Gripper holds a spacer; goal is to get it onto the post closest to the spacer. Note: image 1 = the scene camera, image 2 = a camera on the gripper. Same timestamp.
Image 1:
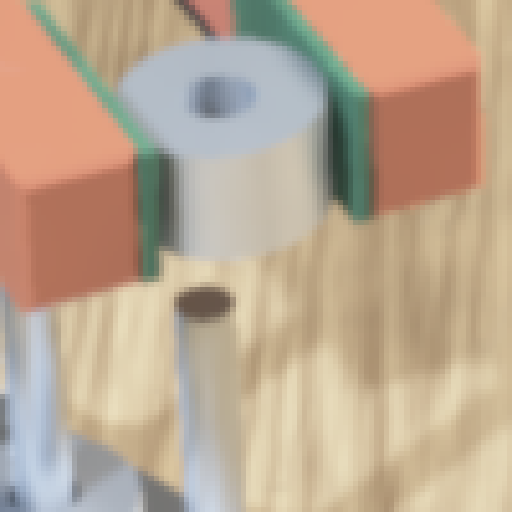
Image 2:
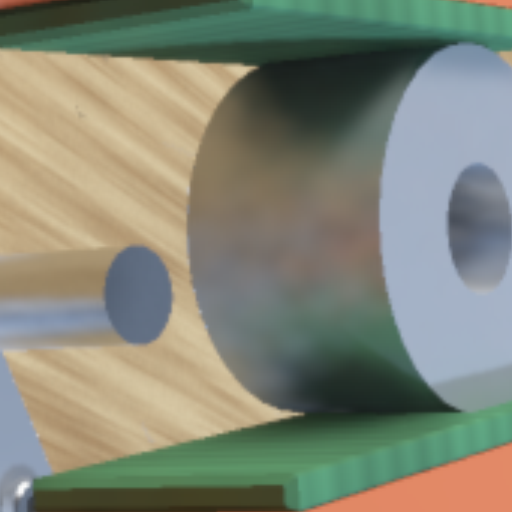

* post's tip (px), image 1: (204, 303)
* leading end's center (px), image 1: (228, 200)
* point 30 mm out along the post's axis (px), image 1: (190, 73)
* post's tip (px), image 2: (139, 295)
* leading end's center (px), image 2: (297, 236)
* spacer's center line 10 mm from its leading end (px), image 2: (430, 230)
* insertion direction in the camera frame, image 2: [-0.91, 0.05, 0.40]
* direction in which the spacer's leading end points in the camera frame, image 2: [-0.92, 0.03, 0.40]
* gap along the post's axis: 13 mm
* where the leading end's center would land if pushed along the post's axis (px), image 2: (140, 247)
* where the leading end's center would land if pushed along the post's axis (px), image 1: (233, 297)
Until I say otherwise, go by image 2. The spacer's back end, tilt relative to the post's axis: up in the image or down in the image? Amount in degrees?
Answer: 1° down
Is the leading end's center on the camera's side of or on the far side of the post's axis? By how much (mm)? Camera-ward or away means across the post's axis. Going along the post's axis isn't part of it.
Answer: 0 mm
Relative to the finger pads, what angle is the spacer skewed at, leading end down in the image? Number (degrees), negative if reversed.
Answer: -2
